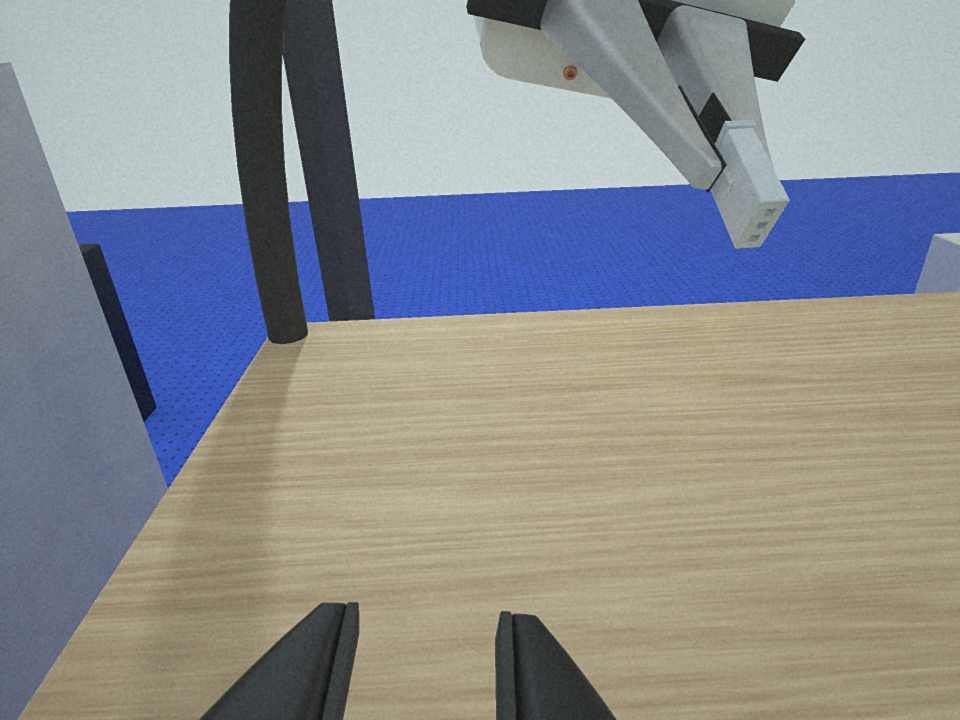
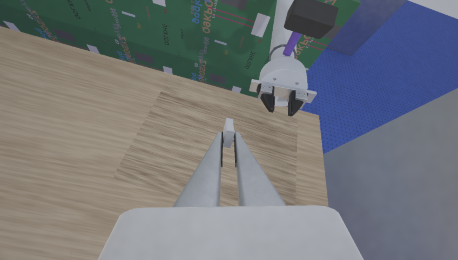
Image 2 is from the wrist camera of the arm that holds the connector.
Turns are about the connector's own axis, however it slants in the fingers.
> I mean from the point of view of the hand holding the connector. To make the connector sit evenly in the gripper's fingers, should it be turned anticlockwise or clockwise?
anticlockwise
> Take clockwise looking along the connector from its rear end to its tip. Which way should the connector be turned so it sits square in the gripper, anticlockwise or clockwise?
anticlockwise
